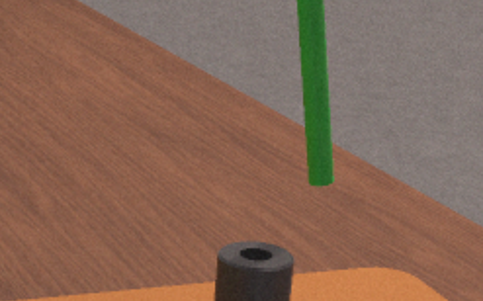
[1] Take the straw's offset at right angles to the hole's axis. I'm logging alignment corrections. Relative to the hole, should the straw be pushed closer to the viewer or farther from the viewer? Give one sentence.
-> It should be pushed closer to the viewer.
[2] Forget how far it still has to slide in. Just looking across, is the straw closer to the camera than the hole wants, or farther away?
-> farther away
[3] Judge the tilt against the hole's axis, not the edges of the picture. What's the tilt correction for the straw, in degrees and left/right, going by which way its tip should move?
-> 9° left
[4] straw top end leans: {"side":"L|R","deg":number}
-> {"side":"L","deg":9}
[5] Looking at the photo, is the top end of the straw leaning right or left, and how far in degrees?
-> Left, 9°
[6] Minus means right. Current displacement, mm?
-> -9 mm
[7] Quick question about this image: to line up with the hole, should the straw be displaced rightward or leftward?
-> It should be displaced leftward.
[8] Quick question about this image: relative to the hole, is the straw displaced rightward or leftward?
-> It's displaced rightward.
